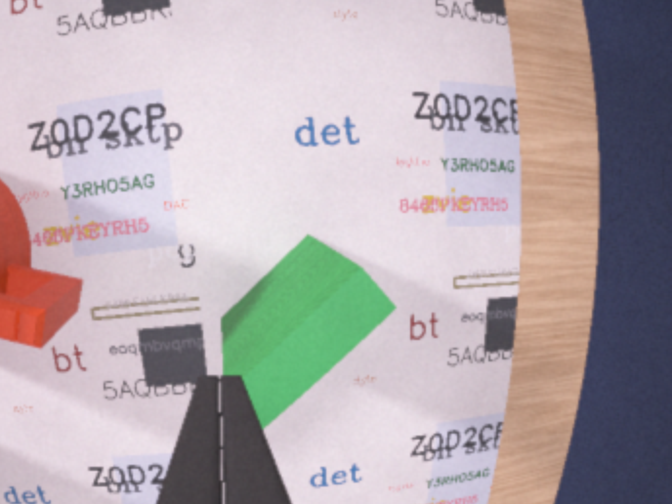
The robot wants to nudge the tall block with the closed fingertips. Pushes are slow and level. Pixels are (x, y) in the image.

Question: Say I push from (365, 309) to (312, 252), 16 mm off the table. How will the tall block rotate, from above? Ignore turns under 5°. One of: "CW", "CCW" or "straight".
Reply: CCW
